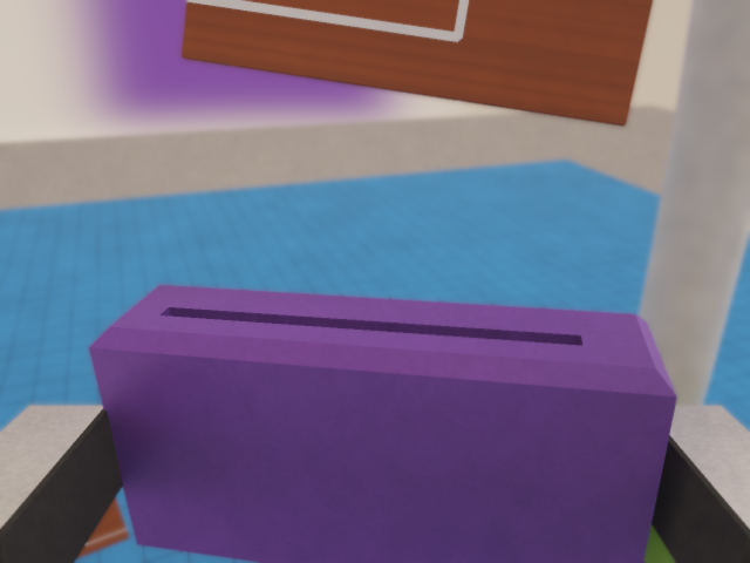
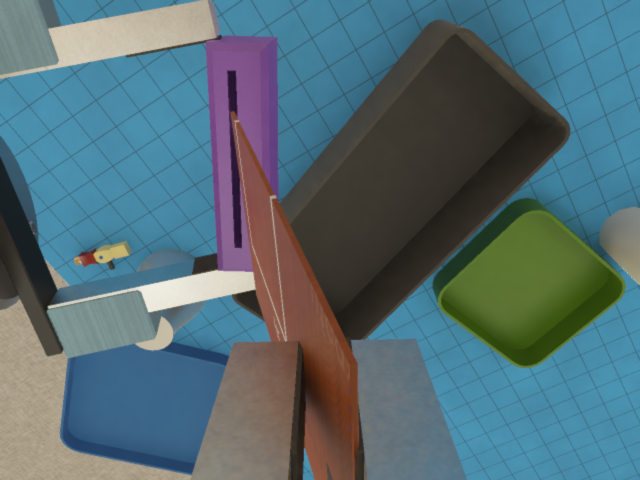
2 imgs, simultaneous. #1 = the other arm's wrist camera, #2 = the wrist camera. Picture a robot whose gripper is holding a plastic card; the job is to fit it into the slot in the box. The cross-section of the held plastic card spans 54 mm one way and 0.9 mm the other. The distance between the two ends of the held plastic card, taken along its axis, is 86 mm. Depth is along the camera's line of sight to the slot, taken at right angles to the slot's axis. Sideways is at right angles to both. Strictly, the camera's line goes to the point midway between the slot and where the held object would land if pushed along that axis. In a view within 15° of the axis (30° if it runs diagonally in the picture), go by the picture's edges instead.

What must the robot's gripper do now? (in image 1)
Tilt the plastic card's back end 10 deg left and 15 deg toward the camera, pivoting on its tip. Twist it 6 deg clockwise, as seen from its back end. Shift the plastic card 5.6 mm left and 5.9 mm toward the camera. Then push it straight in.
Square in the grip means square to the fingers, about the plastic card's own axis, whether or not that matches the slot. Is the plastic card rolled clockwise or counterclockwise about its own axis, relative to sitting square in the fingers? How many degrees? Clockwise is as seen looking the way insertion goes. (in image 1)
2 deg counterclockwise
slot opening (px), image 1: (360, 324)
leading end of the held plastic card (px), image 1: (399, 92)
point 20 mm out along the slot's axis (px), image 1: (354, 174)
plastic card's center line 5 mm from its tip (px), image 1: (406, 49)
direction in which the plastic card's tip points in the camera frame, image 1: [-0.16, 0.97, 0.16]
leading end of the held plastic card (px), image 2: (246, 211)
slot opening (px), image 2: (235, 165)
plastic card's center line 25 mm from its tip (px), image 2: (265, 263)
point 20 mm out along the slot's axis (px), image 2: (224, 185)
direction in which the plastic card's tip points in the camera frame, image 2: [-0.28, -0.50, 0.82]
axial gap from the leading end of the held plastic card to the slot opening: 28.4 mm
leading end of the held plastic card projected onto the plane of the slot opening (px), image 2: (257, 179)
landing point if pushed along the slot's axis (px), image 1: (401, 303)
